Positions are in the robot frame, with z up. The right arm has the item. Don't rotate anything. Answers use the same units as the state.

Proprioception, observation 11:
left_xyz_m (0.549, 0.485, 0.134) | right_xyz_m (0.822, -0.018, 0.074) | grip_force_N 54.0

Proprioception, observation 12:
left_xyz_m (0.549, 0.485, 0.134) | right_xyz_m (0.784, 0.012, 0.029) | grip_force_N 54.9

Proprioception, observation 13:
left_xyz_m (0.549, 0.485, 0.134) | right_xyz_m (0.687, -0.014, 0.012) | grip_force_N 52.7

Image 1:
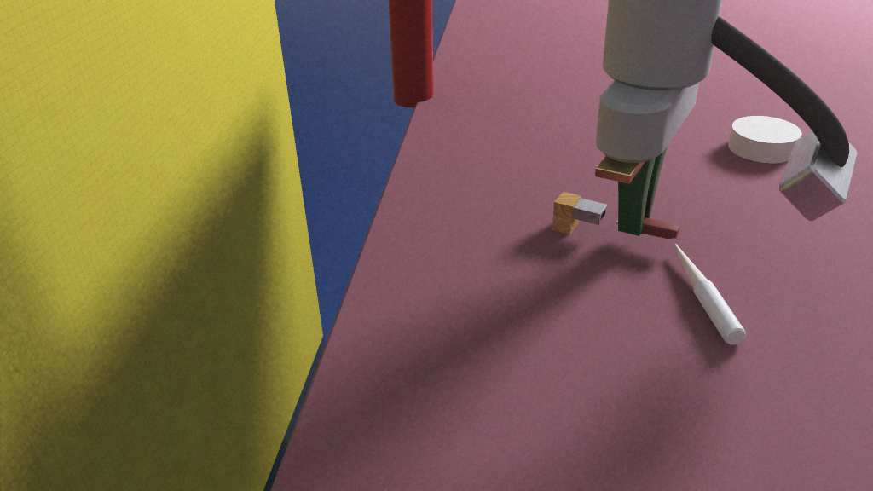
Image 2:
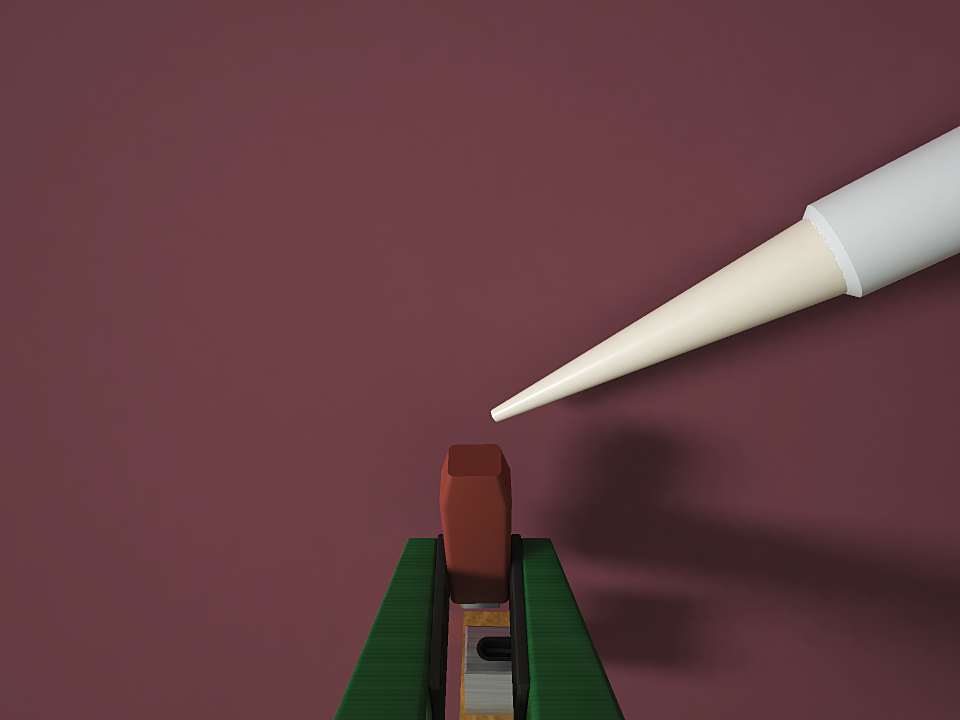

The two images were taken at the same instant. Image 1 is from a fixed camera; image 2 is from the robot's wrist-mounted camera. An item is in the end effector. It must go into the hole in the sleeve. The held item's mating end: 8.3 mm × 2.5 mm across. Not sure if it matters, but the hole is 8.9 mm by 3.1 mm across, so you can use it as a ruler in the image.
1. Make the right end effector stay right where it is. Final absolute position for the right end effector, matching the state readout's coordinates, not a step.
(0.687, -0.014, 0.012)
